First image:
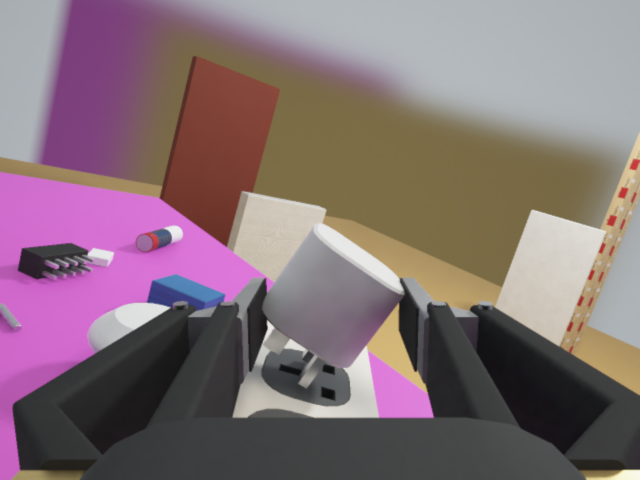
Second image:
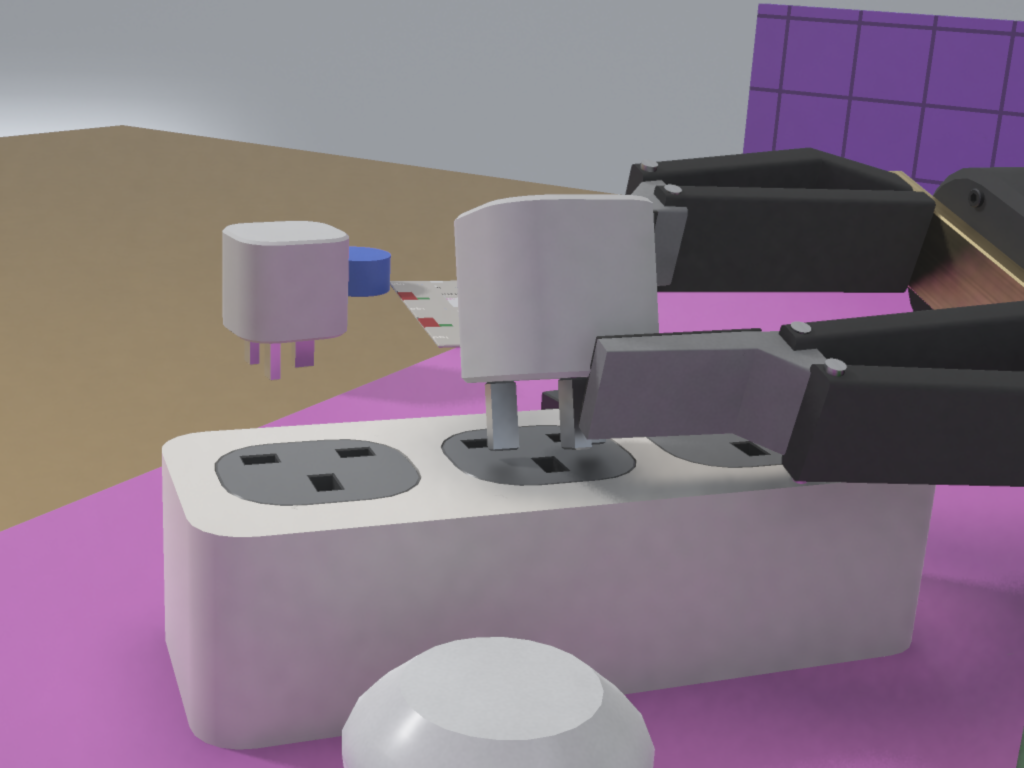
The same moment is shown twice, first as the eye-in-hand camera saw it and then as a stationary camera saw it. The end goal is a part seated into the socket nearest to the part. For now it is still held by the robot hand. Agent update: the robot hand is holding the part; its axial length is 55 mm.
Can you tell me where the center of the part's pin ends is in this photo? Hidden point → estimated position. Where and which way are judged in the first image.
(285, 358)

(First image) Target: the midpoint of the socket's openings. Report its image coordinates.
(307, 374)

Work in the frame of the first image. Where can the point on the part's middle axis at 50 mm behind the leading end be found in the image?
(353, 264)

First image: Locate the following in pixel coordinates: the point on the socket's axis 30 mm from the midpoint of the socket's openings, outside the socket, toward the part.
(327, 310)

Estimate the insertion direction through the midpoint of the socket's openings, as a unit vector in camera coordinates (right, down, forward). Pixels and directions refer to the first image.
[-0.29, 0.94, 0.17]

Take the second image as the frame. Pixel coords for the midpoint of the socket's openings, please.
(538, 453)

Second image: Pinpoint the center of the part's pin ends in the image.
(563, 448)

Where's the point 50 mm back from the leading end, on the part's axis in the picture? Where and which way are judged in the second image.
(552, 229)

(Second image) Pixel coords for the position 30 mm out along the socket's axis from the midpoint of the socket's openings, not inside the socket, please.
(546, 330)

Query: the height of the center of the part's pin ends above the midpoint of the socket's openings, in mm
5.1 mm

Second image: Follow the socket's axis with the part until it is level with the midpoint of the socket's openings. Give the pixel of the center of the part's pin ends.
(561, 469)

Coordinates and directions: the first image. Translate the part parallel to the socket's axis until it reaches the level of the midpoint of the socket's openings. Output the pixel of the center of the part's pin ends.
(282, 369)

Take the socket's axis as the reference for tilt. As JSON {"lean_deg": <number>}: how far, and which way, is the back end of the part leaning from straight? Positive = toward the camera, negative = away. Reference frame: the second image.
{"lean_deg": -17}

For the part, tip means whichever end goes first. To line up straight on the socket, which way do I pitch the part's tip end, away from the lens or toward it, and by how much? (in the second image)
Away from the lens, 17°

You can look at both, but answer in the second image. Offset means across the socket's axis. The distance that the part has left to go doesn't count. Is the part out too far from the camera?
No

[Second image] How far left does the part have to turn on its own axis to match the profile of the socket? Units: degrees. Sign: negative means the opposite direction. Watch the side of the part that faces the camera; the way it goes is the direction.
0

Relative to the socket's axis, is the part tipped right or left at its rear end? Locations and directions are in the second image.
Left

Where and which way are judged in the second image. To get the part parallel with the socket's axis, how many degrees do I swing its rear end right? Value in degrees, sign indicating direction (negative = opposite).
7

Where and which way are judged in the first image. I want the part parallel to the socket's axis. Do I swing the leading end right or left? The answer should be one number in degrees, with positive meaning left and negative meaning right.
-18

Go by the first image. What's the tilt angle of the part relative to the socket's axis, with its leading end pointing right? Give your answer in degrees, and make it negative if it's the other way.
-18
